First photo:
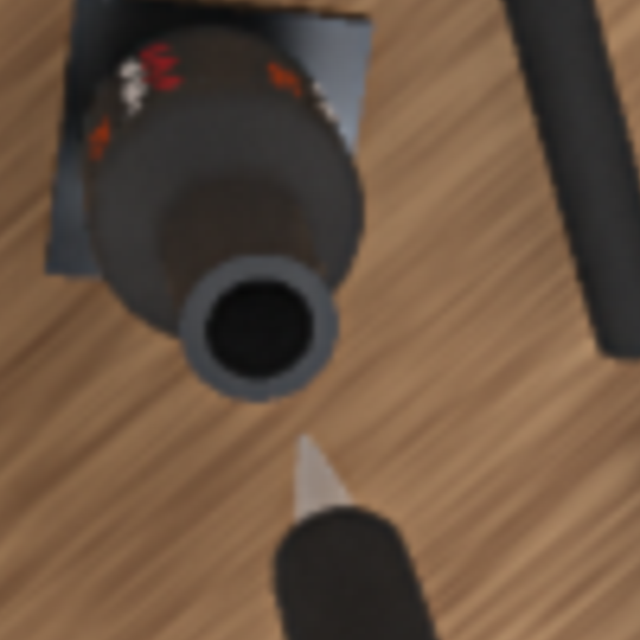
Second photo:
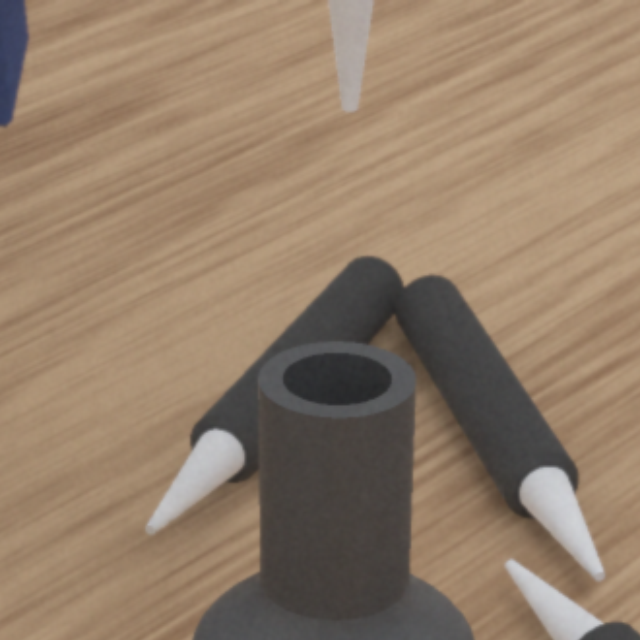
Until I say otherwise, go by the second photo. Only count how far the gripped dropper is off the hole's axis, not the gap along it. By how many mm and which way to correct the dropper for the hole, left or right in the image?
0.8 mm left
